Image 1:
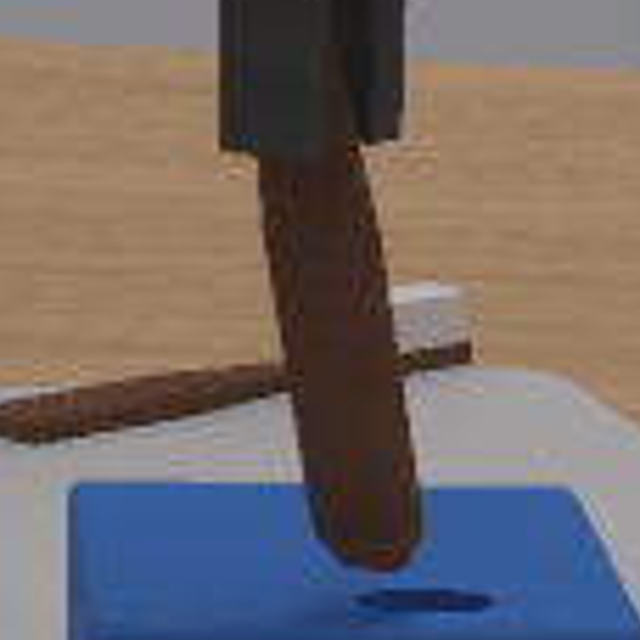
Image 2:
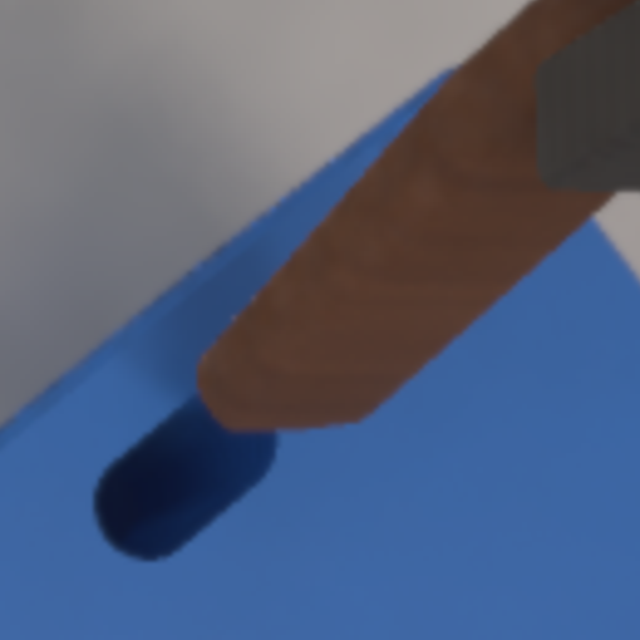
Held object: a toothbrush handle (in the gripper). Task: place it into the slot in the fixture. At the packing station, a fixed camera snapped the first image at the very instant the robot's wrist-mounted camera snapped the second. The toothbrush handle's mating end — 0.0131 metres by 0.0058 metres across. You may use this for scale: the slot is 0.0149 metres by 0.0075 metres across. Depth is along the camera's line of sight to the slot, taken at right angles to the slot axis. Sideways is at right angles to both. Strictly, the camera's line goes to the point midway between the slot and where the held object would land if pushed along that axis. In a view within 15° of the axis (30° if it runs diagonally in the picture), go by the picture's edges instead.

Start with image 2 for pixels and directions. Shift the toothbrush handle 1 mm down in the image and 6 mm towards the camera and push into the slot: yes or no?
No. Tilt the toothbrush handle's back end 9.3 deg down in the image and 9.2 deg towards the camera, pivoting on its leading end. Twist it 36.1 deg counterclockwise, as seen from its back end. Then make that move, and guide it straight in.
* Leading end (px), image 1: (374, 563)
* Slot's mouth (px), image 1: (426, 600)
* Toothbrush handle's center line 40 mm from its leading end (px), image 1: (317, 211)
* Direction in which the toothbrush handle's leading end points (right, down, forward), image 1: [0.09, 0.86, 0.50]
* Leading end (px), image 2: (265, 406)
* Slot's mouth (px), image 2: (186, 472)
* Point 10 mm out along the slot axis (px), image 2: (233, 448)
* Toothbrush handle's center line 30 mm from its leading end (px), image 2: (477, 194)
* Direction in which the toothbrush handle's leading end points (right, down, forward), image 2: [-0.27, 0.25, 0.93]
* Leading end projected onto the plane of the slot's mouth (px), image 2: (244, 417)
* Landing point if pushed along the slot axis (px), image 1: (372, 601)
